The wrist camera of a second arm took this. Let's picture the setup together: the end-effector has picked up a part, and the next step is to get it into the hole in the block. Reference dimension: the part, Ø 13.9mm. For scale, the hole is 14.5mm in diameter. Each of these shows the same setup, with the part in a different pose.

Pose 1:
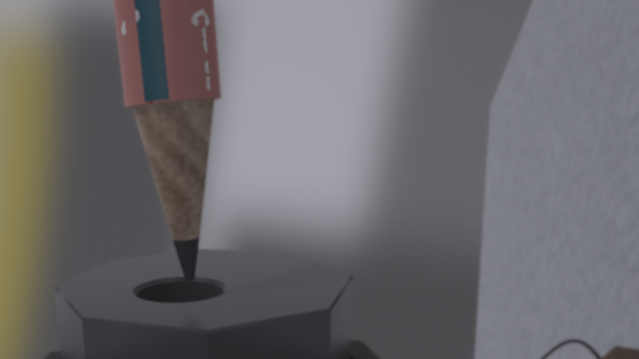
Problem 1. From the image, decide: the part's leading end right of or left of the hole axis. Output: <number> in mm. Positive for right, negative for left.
1.7

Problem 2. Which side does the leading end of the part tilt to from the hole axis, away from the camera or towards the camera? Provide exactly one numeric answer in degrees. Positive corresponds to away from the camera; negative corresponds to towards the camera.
-3.0

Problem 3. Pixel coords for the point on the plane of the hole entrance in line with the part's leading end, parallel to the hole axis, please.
[190, 301]

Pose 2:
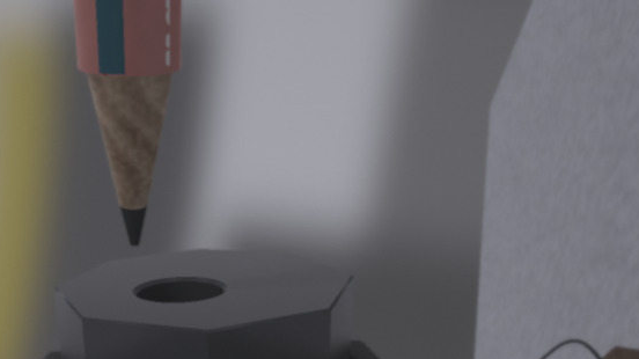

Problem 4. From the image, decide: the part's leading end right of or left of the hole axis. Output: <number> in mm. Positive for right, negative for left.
-6.9

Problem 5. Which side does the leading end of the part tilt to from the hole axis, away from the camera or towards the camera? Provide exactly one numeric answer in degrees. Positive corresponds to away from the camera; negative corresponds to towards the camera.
12.1

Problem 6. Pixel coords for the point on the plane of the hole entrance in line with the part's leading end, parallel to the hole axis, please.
[138, 299]

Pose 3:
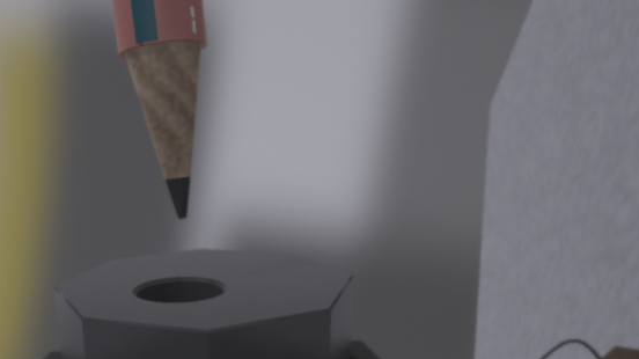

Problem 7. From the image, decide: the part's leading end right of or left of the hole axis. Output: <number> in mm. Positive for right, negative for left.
0.9

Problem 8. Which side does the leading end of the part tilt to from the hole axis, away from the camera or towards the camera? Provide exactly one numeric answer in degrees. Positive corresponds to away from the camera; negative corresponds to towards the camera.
-6.6

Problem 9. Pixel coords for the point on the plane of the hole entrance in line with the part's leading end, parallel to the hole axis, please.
[185, 285]

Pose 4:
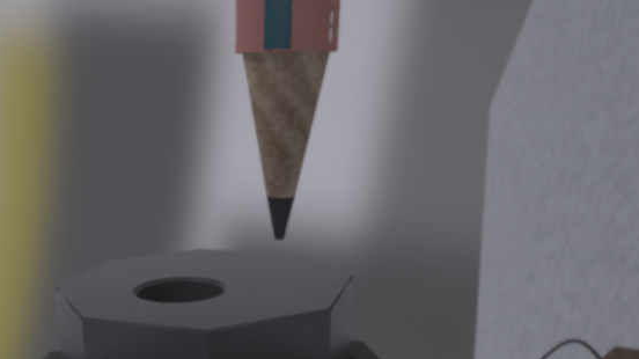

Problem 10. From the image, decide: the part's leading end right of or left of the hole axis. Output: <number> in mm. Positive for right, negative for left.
15.8

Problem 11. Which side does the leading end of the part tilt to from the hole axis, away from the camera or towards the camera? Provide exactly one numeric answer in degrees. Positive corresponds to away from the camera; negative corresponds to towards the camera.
1.9

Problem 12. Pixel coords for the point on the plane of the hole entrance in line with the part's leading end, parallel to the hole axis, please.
[279, 298]

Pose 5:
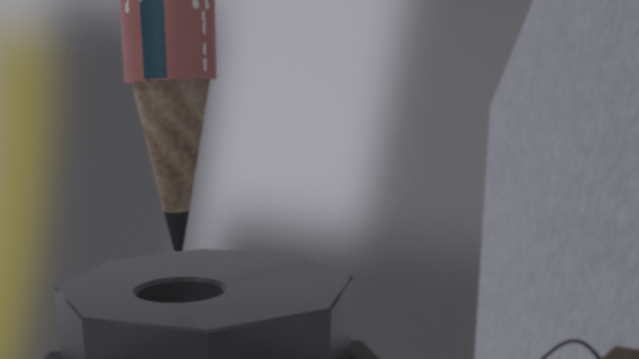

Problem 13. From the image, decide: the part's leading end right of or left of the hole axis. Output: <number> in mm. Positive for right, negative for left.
0.0

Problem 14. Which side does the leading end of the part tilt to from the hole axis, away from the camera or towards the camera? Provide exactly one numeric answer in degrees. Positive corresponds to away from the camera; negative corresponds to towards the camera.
0.0

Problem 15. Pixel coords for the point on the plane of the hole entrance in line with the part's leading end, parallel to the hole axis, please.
[180, 288]

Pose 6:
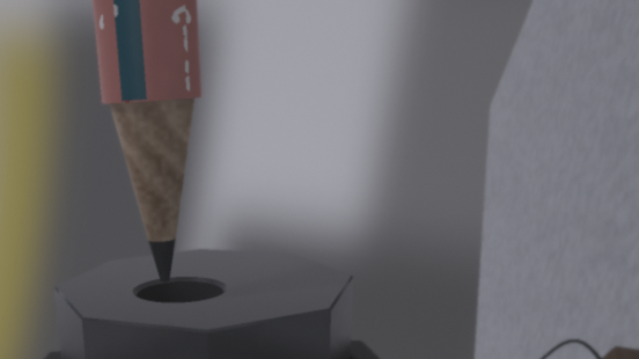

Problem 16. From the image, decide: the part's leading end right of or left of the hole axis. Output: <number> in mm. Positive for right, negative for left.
-2.3

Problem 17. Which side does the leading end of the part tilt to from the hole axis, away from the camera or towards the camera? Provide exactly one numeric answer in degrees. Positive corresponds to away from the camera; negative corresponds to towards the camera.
0.4

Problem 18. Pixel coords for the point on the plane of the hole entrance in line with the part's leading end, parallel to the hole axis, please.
[166, 304]

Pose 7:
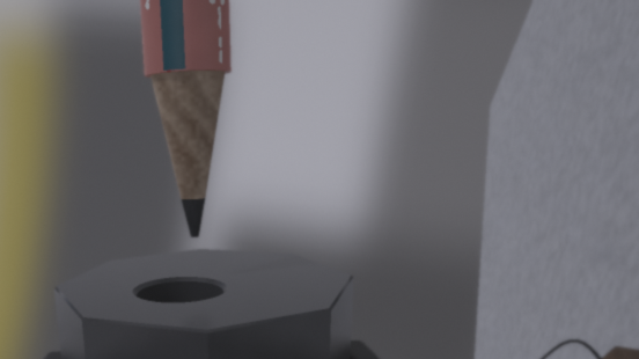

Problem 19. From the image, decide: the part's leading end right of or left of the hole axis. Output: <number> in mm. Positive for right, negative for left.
2.8

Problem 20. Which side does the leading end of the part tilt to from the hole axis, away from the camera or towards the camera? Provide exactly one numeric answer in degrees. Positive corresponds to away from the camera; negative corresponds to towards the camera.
-2.7

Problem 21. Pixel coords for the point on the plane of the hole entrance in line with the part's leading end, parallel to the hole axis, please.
[196, 279]

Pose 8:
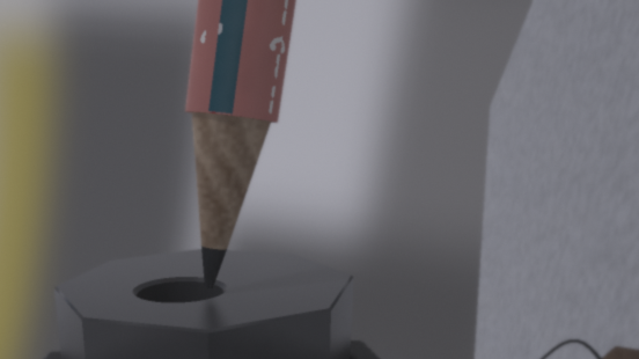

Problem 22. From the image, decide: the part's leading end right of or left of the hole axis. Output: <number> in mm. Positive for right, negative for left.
4.7

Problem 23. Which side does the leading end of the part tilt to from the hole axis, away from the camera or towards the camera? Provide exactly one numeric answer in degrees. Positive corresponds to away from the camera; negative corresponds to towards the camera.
-3.1

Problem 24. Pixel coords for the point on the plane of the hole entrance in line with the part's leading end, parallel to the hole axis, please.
[209, 295]
